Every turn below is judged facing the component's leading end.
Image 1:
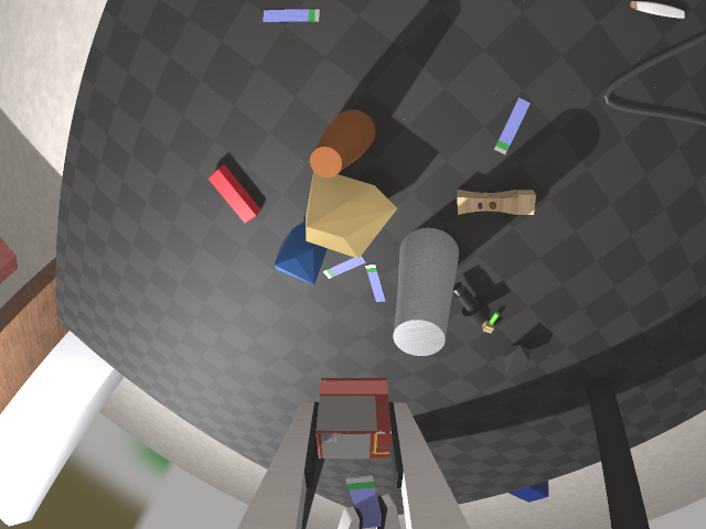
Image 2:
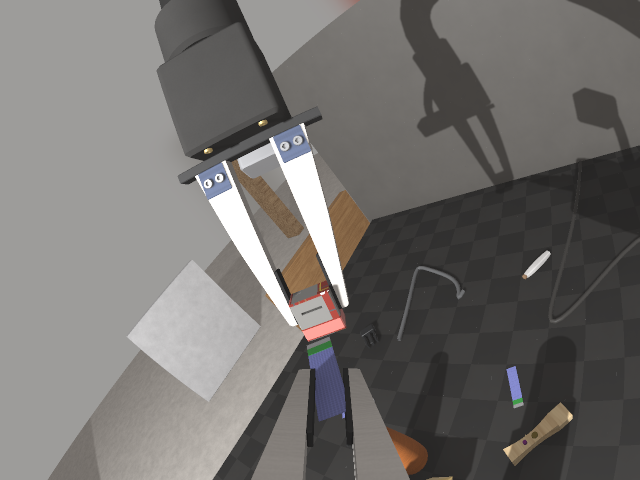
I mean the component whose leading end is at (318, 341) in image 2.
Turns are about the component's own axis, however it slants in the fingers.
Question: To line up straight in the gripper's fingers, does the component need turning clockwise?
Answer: no
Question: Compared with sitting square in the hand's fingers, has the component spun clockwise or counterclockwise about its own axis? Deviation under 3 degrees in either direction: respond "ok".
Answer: clockwise
